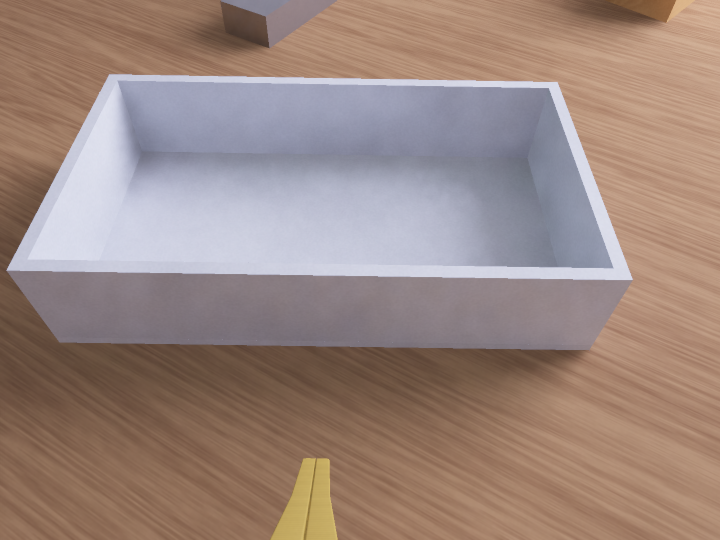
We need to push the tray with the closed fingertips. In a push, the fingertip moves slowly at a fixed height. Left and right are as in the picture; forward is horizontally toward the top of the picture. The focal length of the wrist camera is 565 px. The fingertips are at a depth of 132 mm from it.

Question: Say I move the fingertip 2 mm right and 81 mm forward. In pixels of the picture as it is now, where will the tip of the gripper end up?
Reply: (334, 222)

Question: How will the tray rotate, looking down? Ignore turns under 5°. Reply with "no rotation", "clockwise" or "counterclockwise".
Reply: no rotation
